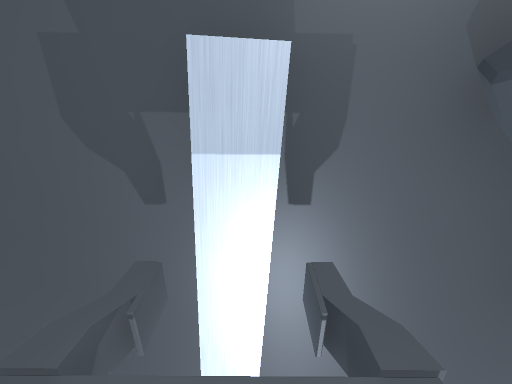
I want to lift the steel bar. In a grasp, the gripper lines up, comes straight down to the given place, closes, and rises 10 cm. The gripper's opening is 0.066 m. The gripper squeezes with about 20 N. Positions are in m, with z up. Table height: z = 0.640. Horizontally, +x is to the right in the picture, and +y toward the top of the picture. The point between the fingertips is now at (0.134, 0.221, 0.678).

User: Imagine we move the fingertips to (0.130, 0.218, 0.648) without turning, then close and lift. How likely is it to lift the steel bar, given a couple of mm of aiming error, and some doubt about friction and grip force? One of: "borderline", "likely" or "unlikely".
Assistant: likely

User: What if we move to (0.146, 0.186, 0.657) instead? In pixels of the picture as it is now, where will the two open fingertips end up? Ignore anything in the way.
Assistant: (204, 301) and (313, 302)

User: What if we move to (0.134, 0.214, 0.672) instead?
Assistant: (171, 282) and (301, 283)

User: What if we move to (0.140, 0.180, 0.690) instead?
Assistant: (179, 363) and (314, 364)

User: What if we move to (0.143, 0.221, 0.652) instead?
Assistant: (196, 248) and (312, 249)
